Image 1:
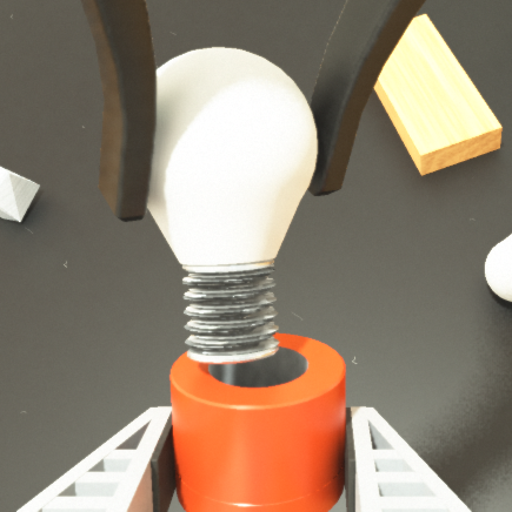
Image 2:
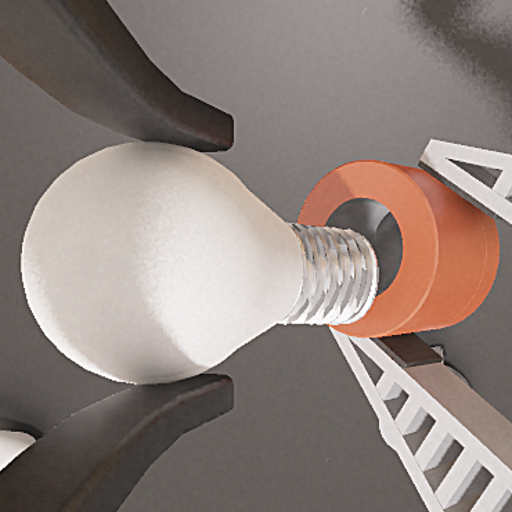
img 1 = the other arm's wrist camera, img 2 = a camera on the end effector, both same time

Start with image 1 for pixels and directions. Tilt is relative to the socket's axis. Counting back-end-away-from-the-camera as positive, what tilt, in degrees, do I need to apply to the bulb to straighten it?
-11.5 degrees
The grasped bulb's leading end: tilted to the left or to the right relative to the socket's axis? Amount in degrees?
1.5 deg right
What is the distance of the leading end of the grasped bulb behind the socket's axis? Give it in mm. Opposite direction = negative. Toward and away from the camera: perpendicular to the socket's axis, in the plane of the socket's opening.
-2.3
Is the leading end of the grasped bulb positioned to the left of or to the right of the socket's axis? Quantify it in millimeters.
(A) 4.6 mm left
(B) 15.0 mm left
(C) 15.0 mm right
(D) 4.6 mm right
A
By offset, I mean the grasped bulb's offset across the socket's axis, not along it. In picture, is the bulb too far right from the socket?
No
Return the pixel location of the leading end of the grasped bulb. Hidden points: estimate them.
x=233, y=353
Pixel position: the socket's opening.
x=258, y=365
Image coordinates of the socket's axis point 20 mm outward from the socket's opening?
x=256, y=261
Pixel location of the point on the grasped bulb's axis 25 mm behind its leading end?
x=225, y=215
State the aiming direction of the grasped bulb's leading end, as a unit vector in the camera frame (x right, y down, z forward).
[0.05, 1.00, 0.03]
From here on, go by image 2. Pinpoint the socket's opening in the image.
x=359, y=248
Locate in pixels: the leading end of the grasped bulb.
x=347, y=277
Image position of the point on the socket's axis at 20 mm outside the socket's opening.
x=285, y=246
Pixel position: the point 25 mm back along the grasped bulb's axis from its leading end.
x=227, y=268
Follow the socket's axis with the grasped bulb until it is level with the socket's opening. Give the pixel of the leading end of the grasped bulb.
x=359, y=277
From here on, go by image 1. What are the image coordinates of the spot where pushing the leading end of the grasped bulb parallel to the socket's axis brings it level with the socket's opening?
x=233, y=371
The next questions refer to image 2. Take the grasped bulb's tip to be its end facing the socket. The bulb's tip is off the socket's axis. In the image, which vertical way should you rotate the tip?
Up
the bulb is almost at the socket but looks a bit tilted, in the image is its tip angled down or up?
its tip is angled down.
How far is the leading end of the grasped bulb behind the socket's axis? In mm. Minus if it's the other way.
0.1
